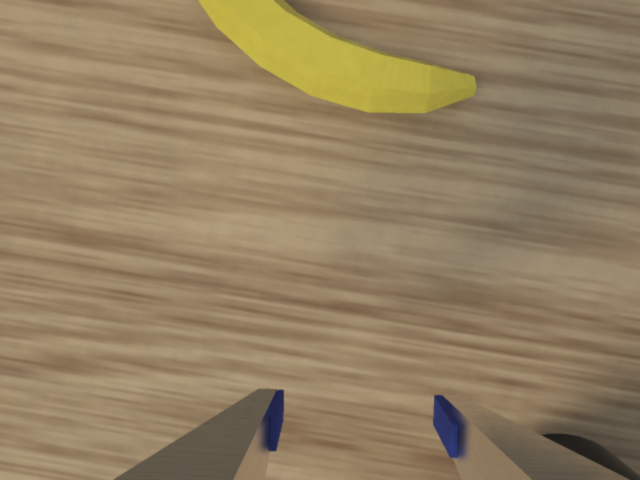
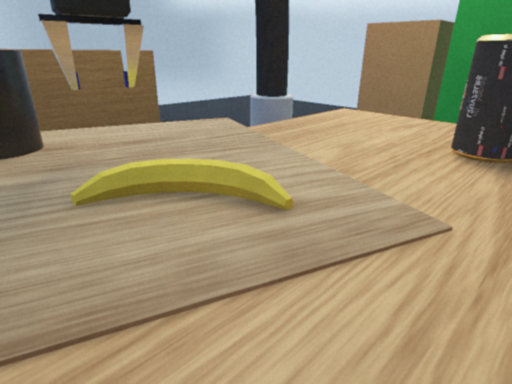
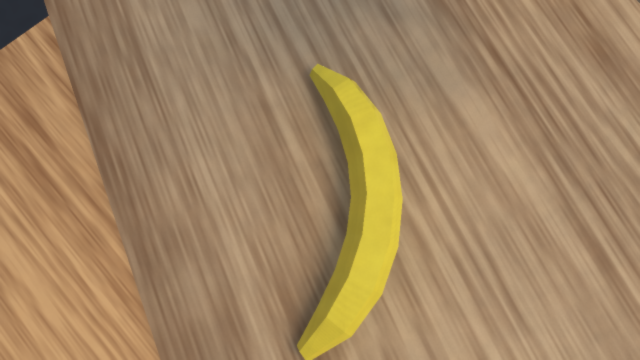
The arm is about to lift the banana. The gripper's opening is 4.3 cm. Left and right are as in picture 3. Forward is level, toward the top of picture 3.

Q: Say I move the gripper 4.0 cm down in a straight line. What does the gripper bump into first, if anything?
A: Nothing
